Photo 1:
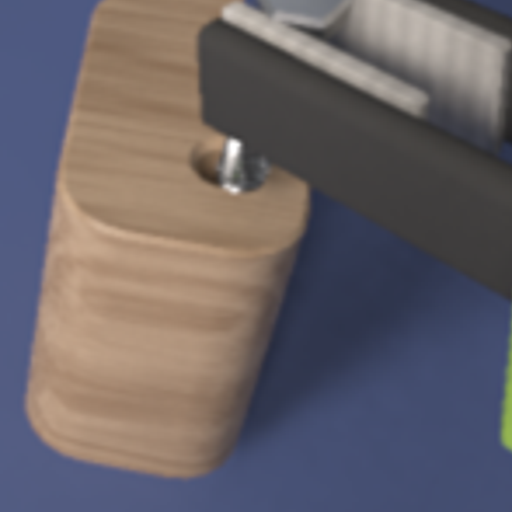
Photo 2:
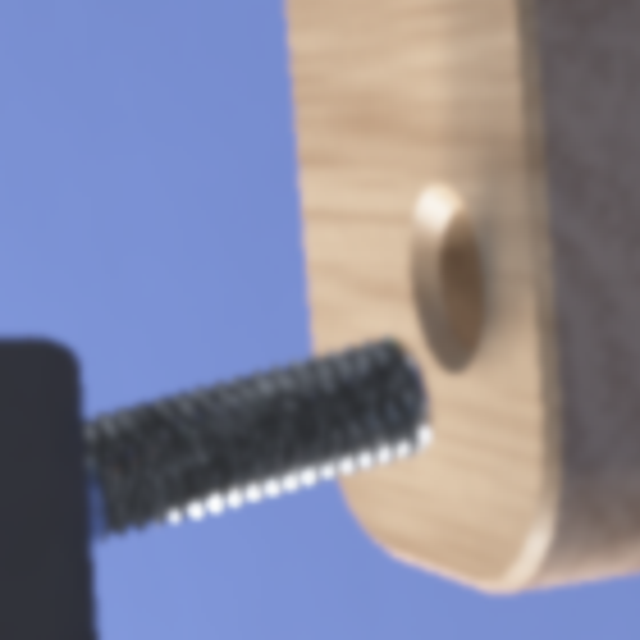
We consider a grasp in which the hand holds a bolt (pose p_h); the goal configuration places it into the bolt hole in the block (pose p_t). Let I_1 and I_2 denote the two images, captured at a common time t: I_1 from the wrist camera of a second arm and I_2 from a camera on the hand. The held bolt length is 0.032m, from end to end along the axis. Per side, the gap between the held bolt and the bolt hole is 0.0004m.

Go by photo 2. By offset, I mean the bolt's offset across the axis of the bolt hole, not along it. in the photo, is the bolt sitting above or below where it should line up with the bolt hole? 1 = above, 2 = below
2
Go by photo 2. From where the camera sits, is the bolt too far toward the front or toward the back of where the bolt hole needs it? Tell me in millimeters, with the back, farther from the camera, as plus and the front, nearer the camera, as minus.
-1 mm
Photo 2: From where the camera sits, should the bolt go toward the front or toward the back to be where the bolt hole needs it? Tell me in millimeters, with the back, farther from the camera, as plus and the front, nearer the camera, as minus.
+1 mm
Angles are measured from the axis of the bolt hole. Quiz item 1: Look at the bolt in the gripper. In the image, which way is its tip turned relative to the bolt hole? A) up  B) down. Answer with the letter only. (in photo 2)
A
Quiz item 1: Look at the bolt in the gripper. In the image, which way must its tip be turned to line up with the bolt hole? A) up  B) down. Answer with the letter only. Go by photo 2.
B
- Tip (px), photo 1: (241, 174)
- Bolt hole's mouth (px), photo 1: (225, 162)
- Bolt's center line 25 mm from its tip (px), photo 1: (287, 32)
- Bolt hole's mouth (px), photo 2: (446, 281)
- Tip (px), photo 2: (407, 393)
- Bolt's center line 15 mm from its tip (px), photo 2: (109, 475)
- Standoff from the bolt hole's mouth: 3 mm
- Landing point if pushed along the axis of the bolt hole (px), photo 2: (467, 385)
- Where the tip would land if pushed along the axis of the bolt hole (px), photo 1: (236, 192)
